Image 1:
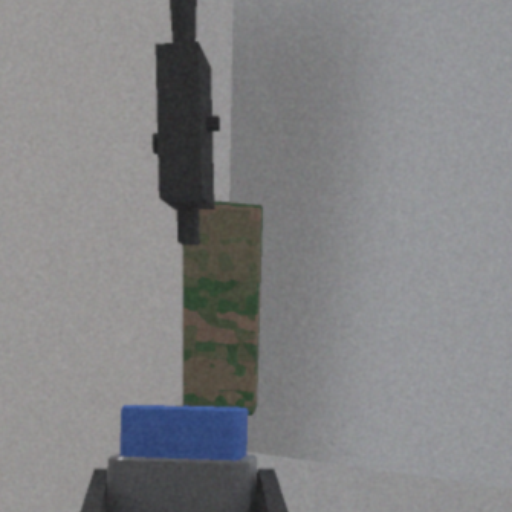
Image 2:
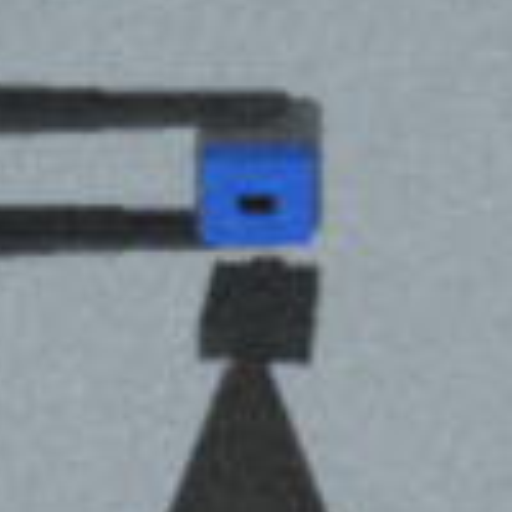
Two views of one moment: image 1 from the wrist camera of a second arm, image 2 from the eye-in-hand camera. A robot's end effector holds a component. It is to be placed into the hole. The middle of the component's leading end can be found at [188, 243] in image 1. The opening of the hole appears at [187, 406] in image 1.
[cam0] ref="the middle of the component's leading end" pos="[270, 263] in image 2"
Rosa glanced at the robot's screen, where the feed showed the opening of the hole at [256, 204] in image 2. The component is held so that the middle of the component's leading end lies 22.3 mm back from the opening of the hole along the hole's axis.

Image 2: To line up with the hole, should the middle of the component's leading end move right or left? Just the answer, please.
Left

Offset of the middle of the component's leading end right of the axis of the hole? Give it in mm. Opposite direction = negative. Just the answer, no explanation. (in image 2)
2.9

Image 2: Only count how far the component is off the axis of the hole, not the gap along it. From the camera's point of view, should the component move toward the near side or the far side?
Toward the far side.

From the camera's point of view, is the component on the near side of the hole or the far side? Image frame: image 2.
The near side.

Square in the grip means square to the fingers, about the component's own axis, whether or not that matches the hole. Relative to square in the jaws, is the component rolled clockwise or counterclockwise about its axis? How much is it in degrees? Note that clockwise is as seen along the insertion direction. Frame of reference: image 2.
Hard to tell from this view: somewhere between 23 degrees clockwise and 13 degrees counterclockwise. A closer look or another angle would help.

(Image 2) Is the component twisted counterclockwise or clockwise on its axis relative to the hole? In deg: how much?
Unclear from this view: somewhere between 28 degrees clockwise and 8 degrees counterclockwise. I'd look again from closer, or from another side.

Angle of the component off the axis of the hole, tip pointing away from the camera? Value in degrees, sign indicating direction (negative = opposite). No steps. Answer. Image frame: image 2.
2

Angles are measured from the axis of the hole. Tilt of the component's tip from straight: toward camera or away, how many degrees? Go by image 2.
Away, 2°

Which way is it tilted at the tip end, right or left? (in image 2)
right
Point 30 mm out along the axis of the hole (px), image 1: [193, 184]
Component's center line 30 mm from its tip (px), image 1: [183, 27]
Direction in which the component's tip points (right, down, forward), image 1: [0.02, 1.00, -0.04]
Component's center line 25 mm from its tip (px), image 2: [255, 340]
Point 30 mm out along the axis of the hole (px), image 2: [247, 293]
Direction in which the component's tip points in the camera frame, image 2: [0.09, -0.51, 0.86]
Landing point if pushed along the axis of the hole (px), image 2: [274, 200]
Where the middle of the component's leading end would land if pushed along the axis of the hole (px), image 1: [183, 406]

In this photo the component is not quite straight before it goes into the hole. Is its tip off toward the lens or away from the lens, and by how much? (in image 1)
Away from the lens, 2°
